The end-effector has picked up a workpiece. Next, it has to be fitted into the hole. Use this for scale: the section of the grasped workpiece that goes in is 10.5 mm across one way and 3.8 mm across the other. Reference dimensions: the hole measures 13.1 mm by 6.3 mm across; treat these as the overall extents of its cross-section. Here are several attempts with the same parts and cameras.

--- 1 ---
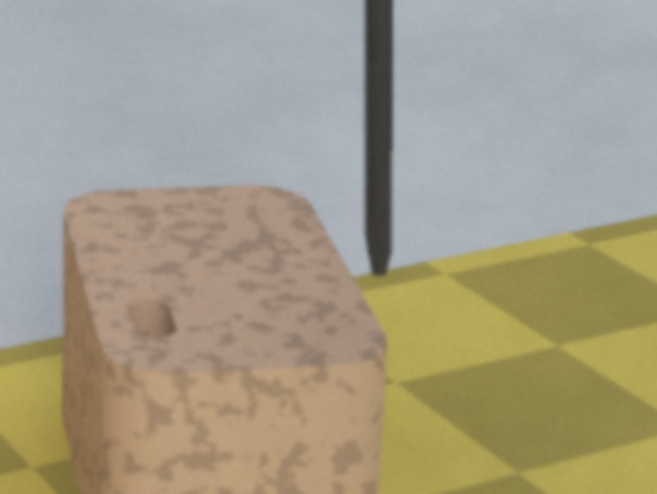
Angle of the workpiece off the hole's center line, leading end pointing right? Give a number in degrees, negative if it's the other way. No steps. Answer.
3

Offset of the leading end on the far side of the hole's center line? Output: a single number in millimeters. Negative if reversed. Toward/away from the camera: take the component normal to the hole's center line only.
7.6

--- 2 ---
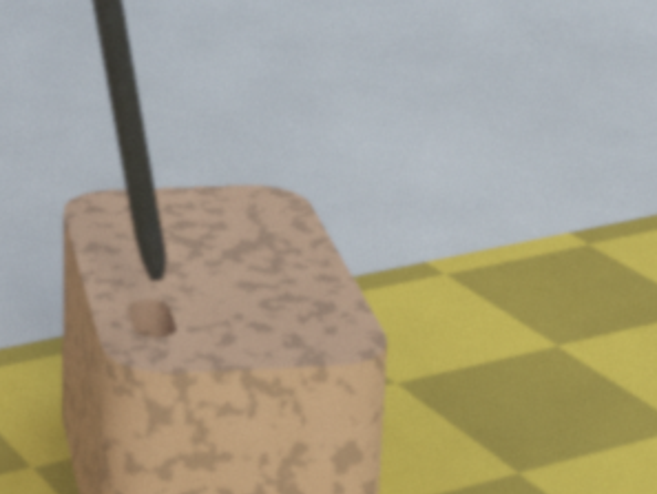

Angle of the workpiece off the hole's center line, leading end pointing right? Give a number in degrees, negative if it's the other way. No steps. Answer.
10

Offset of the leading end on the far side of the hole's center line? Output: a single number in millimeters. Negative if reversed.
-0.5

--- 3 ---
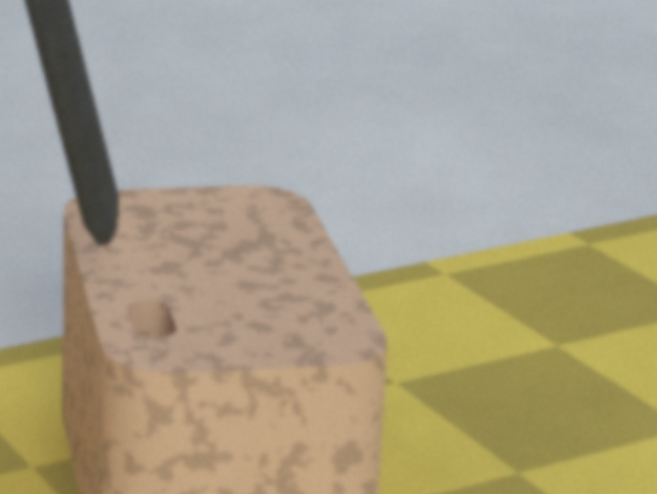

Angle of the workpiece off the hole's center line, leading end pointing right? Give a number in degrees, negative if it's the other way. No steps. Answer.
14

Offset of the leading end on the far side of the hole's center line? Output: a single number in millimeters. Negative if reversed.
-6.5

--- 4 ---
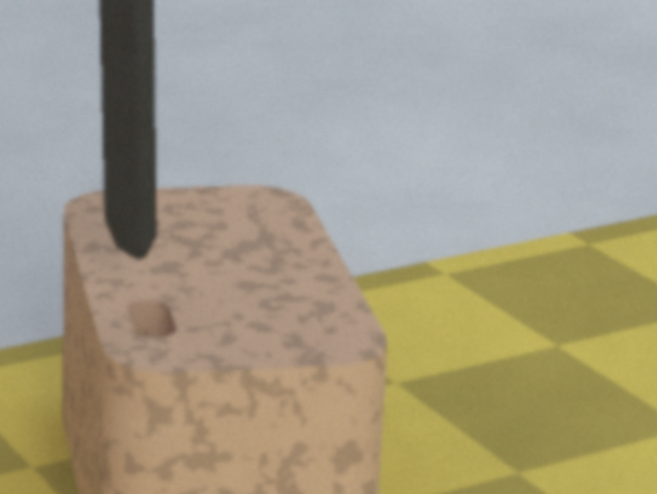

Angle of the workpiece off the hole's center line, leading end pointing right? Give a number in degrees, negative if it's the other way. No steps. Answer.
2

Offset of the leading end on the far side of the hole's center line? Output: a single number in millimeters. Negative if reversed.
3.4

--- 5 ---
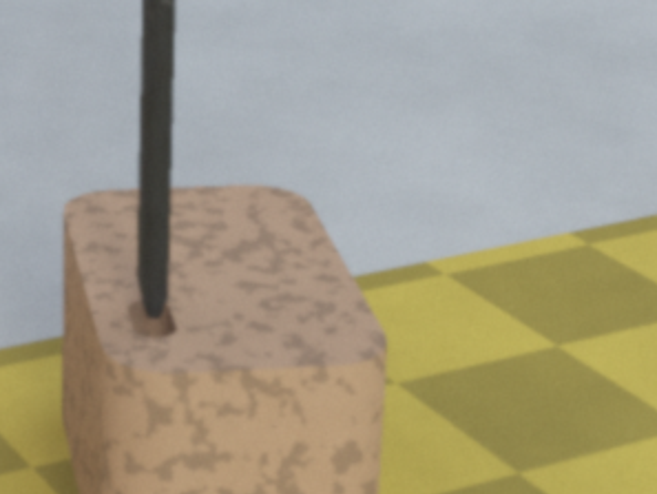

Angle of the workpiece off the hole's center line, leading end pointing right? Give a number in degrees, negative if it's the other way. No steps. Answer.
0

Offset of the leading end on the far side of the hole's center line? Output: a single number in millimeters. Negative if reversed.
0.0

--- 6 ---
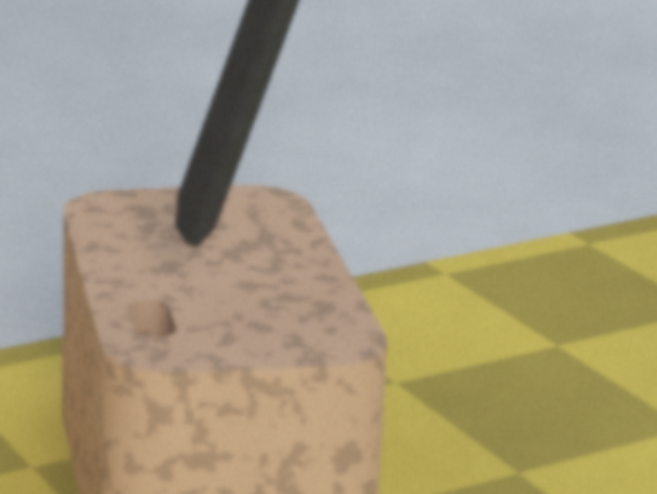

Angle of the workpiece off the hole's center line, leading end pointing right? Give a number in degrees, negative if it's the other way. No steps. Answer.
-17

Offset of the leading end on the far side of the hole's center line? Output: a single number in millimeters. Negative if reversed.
5.2

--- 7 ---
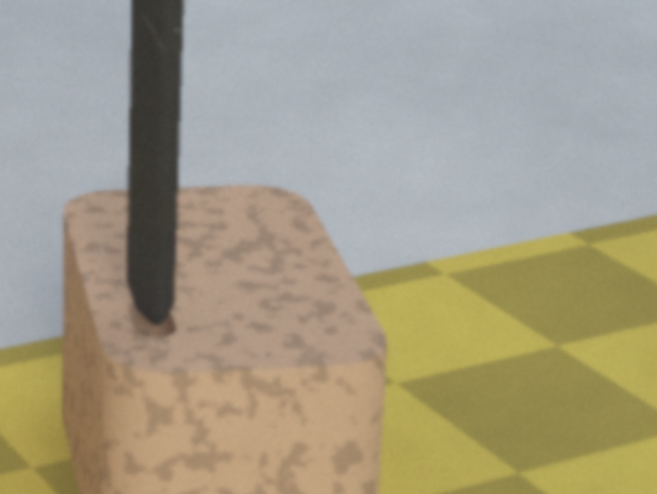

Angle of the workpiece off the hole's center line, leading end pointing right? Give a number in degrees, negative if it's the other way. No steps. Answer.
0

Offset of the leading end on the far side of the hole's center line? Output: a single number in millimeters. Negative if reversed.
0.0

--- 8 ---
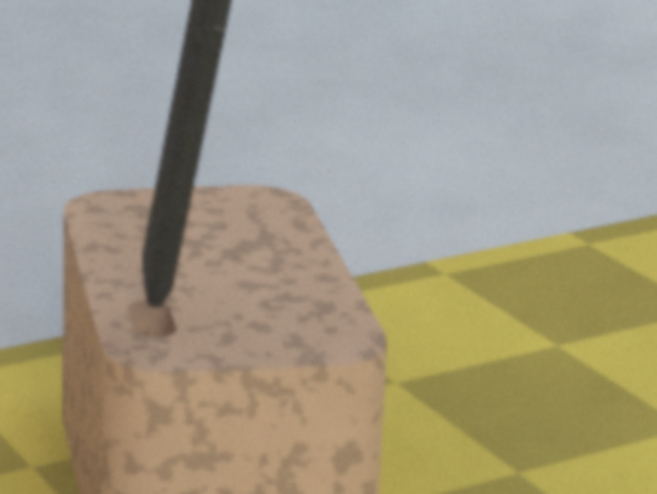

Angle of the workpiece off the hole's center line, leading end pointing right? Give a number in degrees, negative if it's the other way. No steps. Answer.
-8

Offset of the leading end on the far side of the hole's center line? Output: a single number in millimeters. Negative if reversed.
0.1
